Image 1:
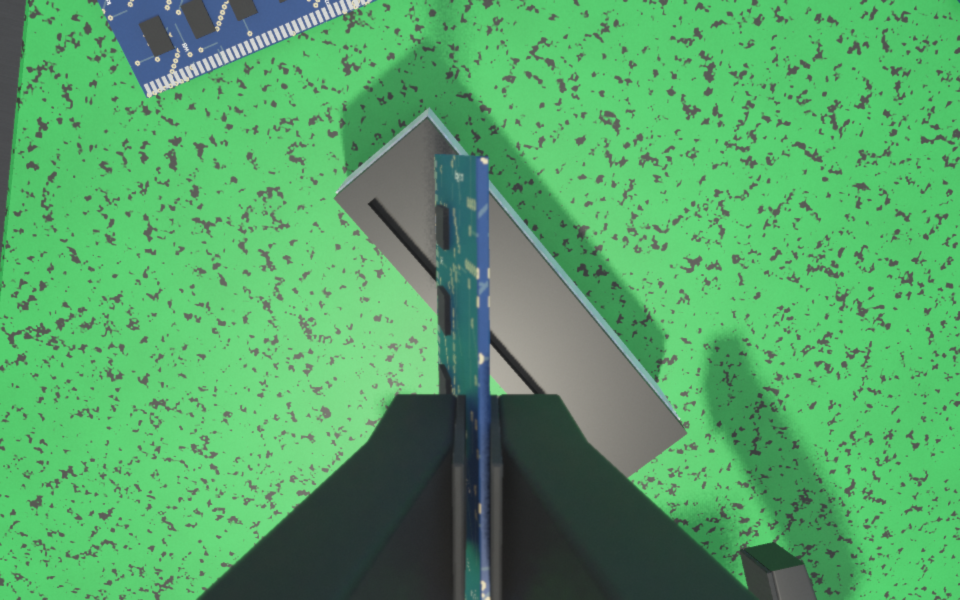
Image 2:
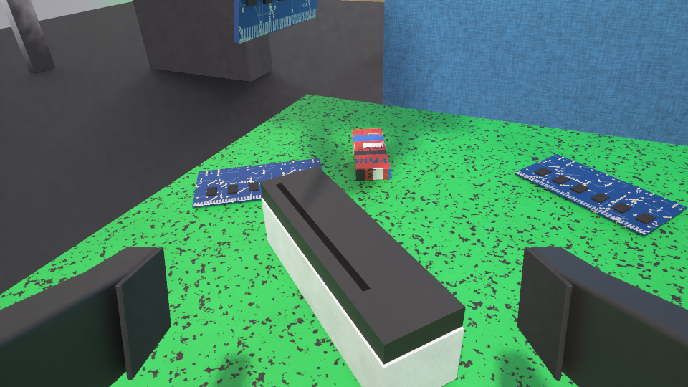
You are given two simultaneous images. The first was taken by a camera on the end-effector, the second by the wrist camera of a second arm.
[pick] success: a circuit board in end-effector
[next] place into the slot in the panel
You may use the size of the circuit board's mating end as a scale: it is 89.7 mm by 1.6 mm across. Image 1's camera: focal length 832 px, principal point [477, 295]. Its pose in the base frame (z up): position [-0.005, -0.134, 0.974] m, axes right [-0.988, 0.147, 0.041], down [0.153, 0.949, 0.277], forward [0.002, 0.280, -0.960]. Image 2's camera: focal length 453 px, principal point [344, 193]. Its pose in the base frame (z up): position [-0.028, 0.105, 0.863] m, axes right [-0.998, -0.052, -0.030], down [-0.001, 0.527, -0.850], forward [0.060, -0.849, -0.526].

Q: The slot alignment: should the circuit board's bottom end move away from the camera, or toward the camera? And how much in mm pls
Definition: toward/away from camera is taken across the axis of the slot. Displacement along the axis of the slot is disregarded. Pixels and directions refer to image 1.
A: away, 12.9 mm
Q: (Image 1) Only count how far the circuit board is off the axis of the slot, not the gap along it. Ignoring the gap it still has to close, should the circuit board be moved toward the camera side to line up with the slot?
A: No
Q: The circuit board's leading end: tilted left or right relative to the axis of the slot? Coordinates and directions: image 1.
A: left
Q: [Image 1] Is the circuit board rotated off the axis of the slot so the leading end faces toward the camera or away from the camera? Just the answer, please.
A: away
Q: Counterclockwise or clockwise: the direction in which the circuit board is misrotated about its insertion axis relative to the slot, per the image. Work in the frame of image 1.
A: clockwise
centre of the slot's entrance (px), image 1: [476, 319]
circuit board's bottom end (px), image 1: [442, 393]
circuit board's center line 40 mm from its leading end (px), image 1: [475, 473]
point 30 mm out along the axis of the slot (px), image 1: [481, 355]
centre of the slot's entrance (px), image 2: [315, 227]
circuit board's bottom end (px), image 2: [284, 27]
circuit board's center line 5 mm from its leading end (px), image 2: [284, 13]
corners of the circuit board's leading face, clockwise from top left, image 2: [237, 42], [311, 17], [314, 18], [242, 43]
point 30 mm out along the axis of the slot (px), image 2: [310, 169]
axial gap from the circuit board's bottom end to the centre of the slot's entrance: 84.1 mm
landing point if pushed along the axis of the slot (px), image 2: [301, 211]
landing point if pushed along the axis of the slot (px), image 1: [442, 279]
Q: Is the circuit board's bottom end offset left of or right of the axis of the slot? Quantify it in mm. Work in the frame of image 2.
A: left, 5.5 mm
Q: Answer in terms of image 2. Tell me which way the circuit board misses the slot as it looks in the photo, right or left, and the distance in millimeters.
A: Left, 5.5 millimeters
